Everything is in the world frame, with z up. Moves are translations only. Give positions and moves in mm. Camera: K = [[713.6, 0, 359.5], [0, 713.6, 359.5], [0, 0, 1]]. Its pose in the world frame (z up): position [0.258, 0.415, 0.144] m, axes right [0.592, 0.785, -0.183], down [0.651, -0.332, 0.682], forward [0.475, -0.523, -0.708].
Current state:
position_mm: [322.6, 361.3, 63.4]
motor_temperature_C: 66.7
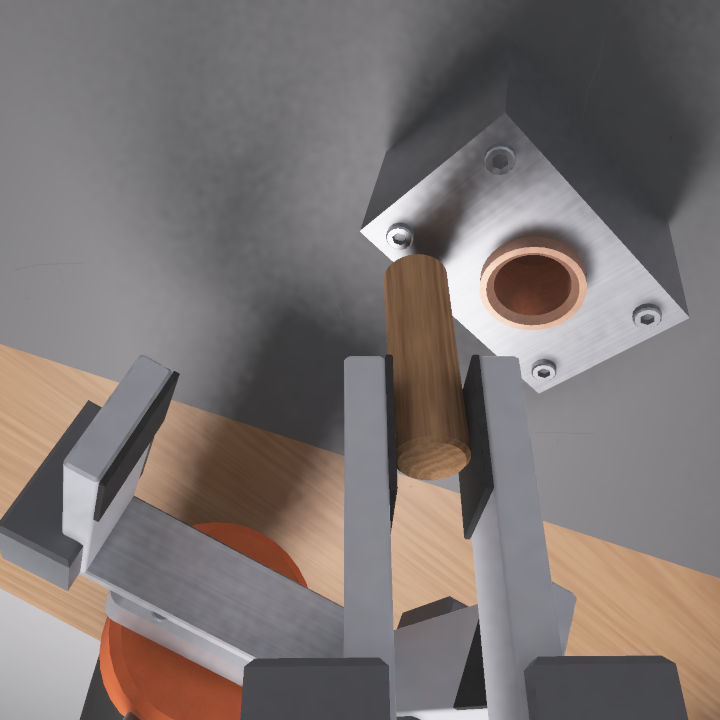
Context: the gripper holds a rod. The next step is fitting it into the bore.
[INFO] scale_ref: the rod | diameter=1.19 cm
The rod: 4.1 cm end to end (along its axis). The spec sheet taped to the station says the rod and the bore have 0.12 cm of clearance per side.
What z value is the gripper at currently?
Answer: 63.4 mm

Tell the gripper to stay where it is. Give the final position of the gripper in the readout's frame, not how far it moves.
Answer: [322.6, 361.3, 63.4]
